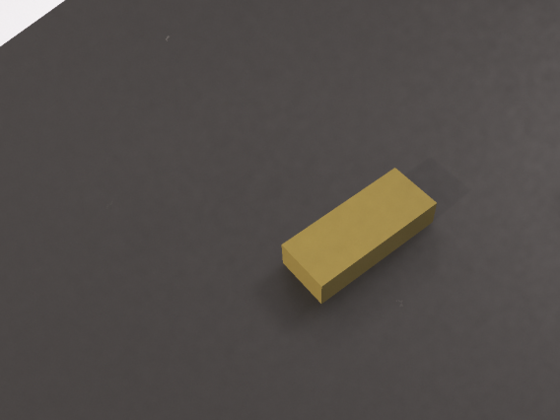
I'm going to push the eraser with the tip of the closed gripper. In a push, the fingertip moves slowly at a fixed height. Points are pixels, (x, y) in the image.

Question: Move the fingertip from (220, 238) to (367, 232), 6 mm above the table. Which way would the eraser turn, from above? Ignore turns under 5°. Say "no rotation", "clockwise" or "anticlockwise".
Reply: anticlockwise
